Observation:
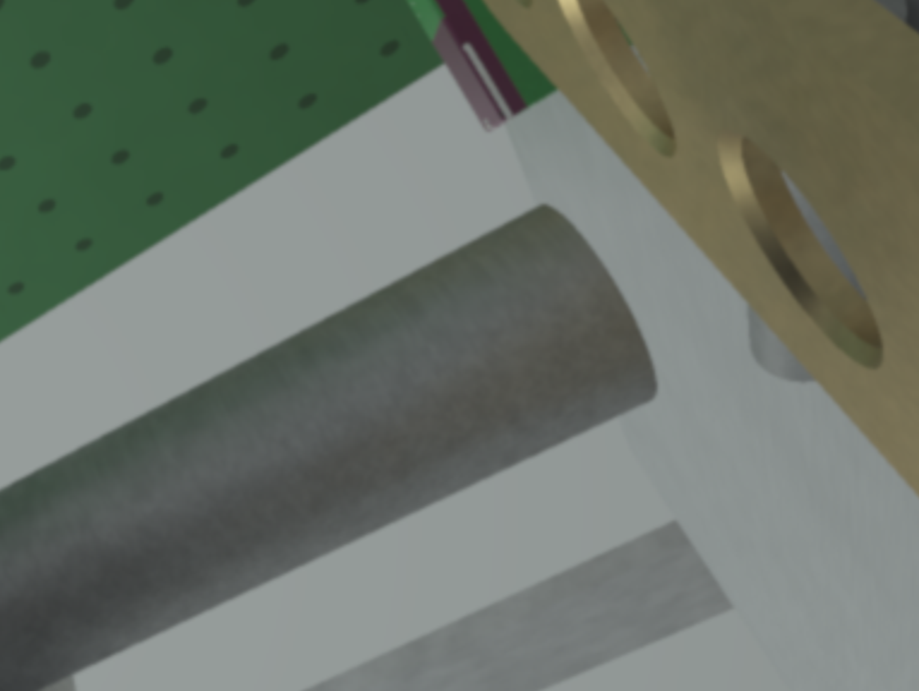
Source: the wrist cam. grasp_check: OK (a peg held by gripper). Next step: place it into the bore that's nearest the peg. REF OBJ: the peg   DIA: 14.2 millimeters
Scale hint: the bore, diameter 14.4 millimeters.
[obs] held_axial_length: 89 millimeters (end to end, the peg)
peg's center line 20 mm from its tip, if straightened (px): [304, 456]
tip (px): [593, 302]

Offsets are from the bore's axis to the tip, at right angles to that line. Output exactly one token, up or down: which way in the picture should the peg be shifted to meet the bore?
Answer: down

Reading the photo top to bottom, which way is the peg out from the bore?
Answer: Toward the top
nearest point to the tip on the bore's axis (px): [623, 338]

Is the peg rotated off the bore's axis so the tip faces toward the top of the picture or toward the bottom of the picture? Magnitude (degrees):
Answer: 1° down

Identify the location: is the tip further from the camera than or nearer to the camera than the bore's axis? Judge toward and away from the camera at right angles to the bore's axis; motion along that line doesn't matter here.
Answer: further

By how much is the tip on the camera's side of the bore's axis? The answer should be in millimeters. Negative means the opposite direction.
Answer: -3.4
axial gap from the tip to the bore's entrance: 10.0 mm
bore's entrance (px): [796, 249]

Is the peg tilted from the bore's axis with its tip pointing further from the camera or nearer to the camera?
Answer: further

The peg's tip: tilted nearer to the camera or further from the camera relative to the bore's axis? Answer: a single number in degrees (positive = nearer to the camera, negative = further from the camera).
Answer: -7
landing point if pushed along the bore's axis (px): [758, 214]
